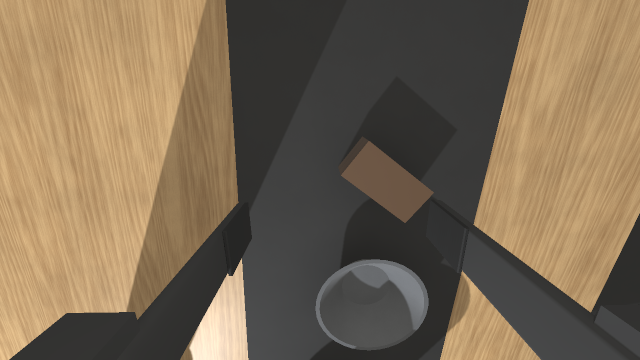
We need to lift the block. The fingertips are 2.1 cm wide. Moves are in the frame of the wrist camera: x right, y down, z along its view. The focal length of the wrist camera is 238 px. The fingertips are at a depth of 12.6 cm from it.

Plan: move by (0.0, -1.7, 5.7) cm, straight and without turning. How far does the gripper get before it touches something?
About 5.5 cm

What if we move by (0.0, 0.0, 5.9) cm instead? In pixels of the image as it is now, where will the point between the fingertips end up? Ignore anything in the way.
(333, 206)

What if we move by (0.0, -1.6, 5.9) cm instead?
(333, 186)
